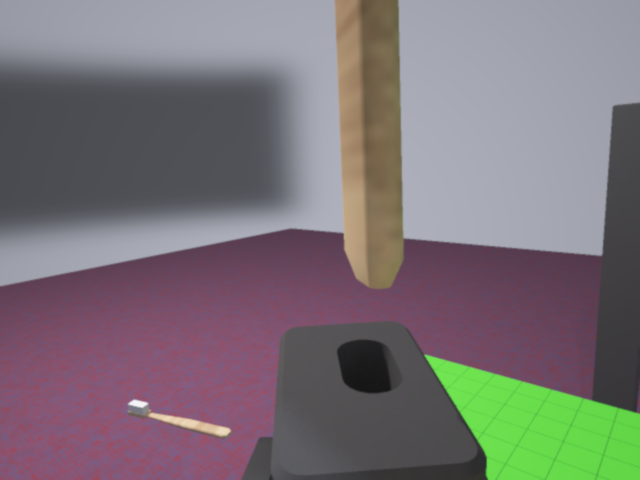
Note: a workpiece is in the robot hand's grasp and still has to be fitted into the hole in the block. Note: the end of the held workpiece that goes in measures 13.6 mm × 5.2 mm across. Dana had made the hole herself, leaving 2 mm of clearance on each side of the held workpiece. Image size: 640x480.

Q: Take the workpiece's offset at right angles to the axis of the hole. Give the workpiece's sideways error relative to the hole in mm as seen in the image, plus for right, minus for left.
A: +1.0 mm
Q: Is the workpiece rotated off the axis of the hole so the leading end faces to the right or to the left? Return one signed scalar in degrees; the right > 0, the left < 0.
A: 1
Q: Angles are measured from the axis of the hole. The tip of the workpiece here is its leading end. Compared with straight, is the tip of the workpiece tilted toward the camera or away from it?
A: The tip is tilted 4° toward the camera.
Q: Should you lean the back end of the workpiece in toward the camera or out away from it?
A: toward
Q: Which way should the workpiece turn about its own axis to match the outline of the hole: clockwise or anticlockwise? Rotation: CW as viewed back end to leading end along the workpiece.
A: clockwise
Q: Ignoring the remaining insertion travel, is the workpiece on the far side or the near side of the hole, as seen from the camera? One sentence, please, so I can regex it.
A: It is on the near side.
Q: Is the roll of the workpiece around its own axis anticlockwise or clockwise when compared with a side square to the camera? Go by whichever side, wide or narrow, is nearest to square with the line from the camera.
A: anticlockwise
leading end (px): (372, 281)
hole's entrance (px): (367, 363)
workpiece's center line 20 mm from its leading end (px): (368, 135)
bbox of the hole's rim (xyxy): [336, 339, 402, 393]
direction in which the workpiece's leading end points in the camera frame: [0.05, 0.99, 0.15]
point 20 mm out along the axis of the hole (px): (365, 242)
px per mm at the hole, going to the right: 6.2
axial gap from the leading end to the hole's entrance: 1.57 cm
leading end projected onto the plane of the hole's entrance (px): (374, 382)
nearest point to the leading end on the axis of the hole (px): (365, 269)
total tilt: 4 deg
